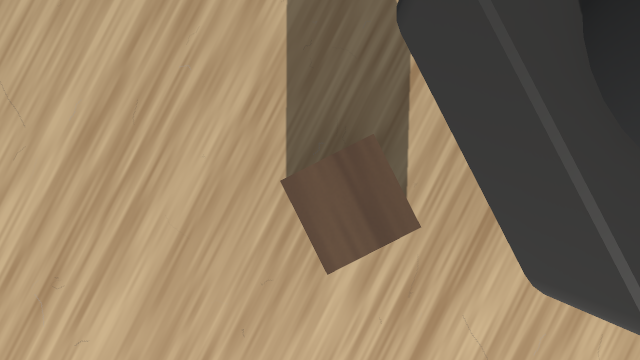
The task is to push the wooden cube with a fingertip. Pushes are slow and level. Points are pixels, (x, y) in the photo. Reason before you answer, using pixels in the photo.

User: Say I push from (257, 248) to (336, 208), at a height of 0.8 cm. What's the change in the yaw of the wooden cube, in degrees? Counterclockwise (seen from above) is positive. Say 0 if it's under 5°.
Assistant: Center of mass: (348, 203)
The line of the push goes through the center of mass.
That leaves almost no lever to turn it.
Answer: 0
